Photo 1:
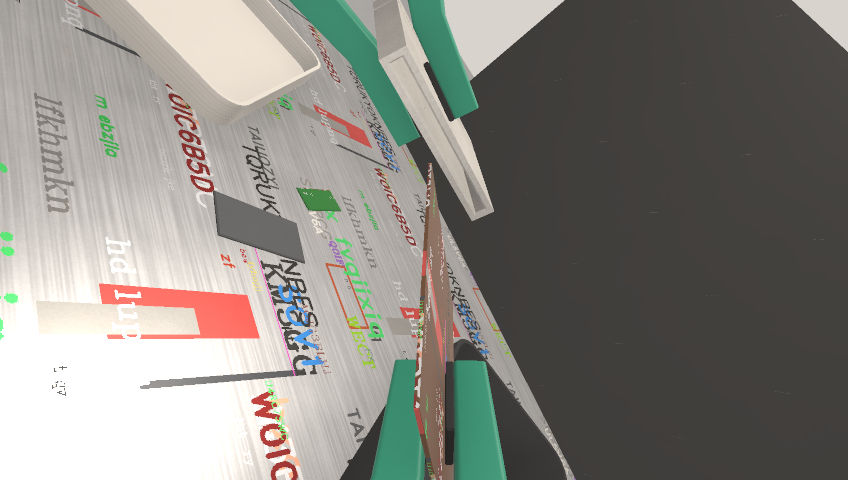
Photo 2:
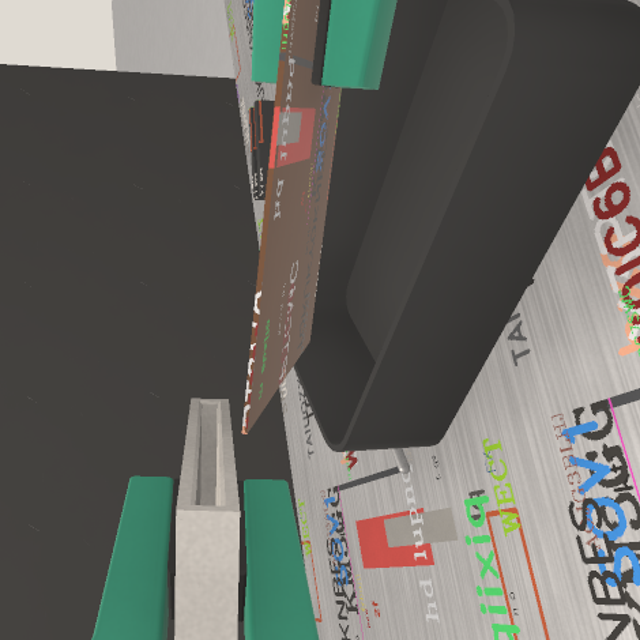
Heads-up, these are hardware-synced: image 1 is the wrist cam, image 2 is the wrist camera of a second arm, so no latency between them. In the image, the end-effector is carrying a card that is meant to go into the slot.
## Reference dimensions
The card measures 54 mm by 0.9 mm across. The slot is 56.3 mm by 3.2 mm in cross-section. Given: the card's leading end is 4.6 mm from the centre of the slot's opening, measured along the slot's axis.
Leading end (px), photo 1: (441, 239)
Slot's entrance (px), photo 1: (443, 145)
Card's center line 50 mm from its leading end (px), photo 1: (440, 356)
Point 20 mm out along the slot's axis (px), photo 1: (454, 187)
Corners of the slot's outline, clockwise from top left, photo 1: (391, 63), (402, 57), (485, 209), (475, 213)
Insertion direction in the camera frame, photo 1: [-0.11, -0.67, 0.73]
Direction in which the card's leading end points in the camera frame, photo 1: [0.03, -0.56, 0.83]
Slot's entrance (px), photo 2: (209, 440)
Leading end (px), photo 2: (281, 380)
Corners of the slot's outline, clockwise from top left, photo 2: (201, 401), (217, 401), (220, 504), (195, 503)
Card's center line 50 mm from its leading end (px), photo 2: (310, 126)
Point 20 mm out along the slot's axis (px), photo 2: (211, 319)
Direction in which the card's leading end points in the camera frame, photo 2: [-0.06, 0.95, 0.29]
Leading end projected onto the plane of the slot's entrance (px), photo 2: (280, 402)
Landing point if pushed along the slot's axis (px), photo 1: (439, 230)

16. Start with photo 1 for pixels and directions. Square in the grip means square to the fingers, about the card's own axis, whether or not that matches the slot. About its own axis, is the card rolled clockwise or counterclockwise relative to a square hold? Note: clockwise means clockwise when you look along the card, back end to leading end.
Counterclockwise

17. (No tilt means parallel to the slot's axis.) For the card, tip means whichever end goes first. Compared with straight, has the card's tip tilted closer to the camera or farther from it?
Farther from the camera.

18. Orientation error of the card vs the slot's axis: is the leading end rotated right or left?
Right

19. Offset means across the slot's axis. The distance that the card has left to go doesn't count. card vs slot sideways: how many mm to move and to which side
7 mm, right

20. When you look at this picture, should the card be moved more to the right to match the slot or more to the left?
right

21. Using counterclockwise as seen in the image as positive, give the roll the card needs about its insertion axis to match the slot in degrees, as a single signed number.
18

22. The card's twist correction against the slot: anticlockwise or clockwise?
The twist correction is anticlockwise.

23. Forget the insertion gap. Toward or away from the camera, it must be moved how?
Toward the camera

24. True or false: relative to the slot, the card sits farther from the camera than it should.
True

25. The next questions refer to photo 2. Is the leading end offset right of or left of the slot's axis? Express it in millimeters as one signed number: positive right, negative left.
+13

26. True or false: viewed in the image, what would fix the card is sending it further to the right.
False

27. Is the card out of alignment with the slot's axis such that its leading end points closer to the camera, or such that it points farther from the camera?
Farther

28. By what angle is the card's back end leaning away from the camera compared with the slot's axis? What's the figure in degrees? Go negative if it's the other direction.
-11

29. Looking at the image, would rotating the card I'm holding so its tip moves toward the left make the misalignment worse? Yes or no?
Yes

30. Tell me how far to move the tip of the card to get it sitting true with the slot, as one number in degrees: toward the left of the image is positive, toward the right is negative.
-4°
